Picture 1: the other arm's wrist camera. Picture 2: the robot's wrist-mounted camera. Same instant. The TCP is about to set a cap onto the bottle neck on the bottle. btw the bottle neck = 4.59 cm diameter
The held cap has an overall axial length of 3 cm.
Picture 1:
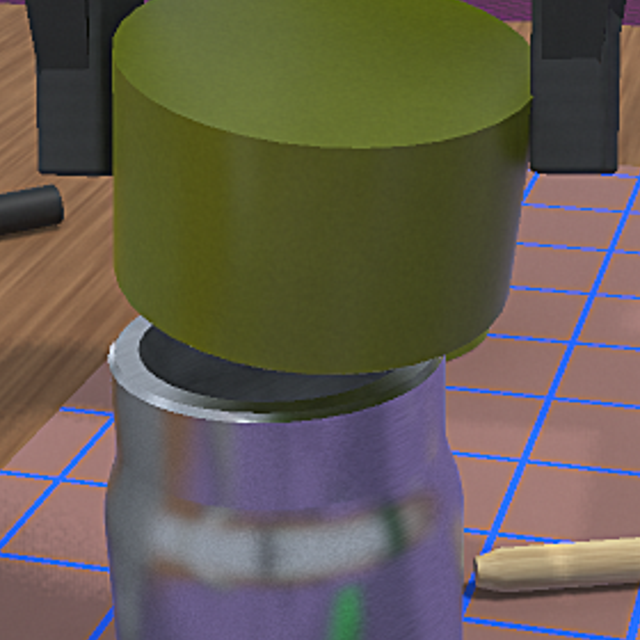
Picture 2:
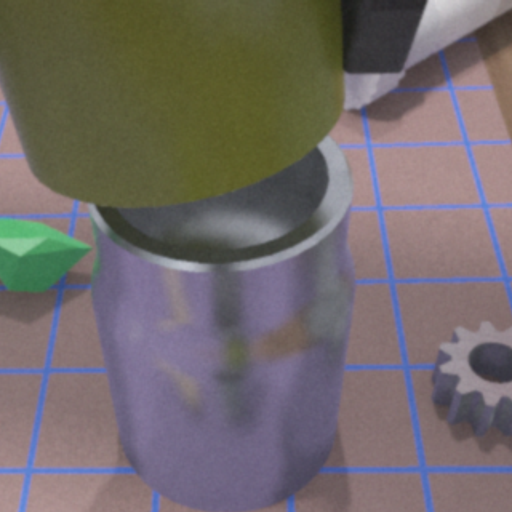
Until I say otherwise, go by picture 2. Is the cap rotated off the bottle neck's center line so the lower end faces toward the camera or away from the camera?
Toward
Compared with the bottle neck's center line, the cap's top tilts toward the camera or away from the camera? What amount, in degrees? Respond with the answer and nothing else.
6.8° away
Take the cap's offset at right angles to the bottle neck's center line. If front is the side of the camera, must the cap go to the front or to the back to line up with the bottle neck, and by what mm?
To the front, 1 mm.
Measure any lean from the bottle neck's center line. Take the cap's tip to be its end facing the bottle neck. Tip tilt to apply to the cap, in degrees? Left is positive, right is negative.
+7.1°
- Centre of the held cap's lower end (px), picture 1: x=312, y=266
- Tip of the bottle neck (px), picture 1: x=276, y=340
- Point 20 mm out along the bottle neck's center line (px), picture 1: x=270, y=201
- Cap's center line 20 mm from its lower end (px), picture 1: x=322, y=128
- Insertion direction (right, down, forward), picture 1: [0.03, 0.89, 0.46]
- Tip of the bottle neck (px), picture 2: x=218, y=175
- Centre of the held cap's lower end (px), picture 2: x=181, y=115
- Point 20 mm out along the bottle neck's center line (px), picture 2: x=215, y=68
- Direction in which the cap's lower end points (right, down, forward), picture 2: [0.18, 0.70, 0.69]
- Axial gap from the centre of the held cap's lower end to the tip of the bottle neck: 12 mm
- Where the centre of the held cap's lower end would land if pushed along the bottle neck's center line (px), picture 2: x=185, y=174
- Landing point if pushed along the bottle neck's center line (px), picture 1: x=315, y=346
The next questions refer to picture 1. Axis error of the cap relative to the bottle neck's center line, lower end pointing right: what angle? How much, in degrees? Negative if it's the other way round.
-5.1
